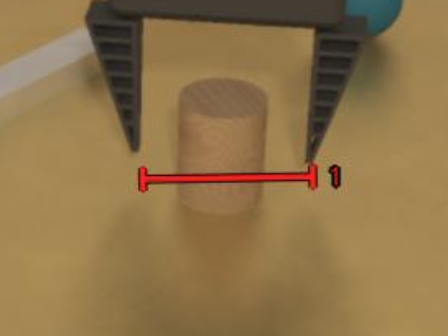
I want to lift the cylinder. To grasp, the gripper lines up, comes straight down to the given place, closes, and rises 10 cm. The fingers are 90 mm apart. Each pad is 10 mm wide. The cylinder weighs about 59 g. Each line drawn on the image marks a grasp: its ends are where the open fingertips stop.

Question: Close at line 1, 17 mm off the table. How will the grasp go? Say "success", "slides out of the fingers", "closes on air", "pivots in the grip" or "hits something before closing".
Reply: success
